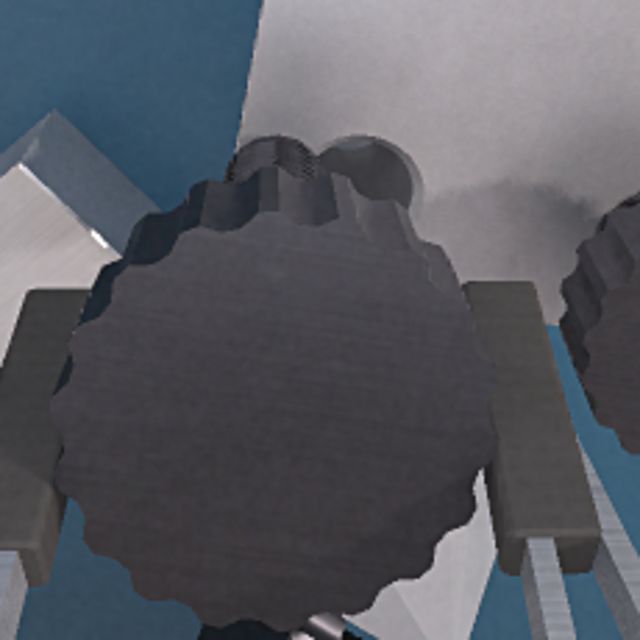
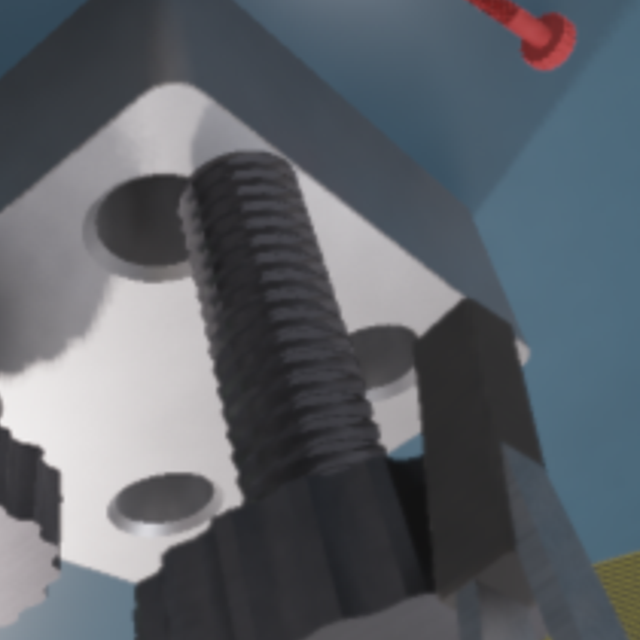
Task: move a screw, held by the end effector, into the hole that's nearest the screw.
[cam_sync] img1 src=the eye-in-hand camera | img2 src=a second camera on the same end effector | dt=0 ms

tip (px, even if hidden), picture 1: [275, 184]
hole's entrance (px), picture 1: [357, 196]
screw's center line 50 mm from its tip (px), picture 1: [277, 319]
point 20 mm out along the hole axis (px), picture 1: [363, 256]
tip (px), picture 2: [237, 189]
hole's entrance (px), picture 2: [161, 230]
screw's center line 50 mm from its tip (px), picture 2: [316, 482]
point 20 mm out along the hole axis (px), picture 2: [167, 322]
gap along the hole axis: 2.6 mm
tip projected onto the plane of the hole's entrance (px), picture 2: [236, 179]
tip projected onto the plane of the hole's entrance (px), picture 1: [276, 177]
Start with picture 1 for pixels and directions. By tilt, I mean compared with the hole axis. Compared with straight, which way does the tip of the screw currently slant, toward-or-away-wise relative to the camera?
Away from the camera
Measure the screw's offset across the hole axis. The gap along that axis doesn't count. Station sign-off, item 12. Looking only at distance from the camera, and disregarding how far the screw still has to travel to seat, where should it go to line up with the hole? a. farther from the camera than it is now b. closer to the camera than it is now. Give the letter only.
a
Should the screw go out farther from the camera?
Yes
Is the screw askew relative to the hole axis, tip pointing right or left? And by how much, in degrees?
left, 2.6°
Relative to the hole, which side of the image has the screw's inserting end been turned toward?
Left
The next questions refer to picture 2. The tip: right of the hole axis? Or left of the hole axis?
right
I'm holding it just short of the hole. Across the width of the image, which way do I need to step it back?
To the left.
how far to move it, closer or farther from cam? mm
farther, 9.4 mm
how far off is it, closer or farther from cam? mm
closer, 9.4 mm
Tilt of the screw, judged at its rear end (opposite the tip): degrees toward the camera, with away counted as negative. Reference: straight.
-7.3°
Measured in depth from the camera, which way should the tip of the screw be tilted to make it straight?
Away from the camera
